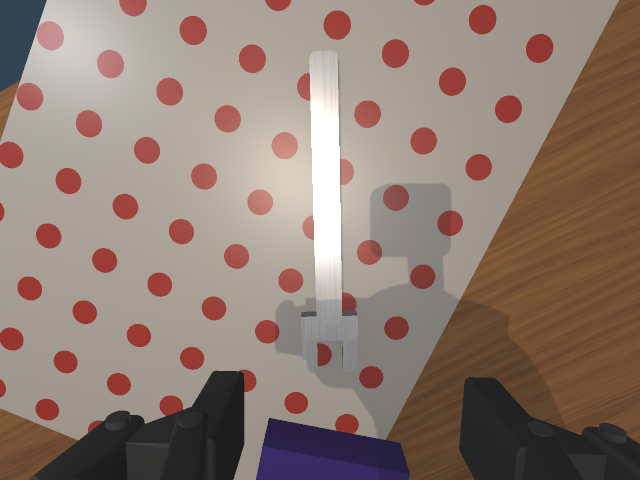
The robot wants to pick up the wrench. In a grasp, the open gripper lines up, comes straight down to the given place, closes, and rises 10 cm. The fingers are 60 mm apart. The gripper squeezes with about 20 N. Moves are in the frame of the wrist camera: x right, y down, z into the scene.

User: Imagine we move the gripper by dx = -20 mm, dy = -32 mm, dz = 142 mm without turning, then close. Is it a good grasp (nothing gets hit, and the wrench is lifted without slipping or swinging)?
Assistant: Yes

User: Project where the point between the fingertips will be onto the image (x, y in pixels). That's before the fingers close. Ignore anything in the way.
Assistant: (302, 263)

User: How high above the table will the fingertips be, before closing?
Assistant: 6 mm

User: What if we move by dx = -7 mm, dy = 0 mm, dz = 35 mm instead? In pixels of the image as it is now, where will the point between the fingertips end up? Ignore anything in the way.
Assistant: (326, 367)

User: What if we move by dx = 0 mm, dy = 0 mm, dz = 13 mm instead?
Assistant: (349, 392)

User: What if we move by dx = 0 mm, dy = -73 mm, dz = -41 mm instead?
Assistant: (375, 85)

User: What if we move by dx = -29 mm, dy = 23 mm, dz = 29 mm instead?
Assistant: (263, 439)
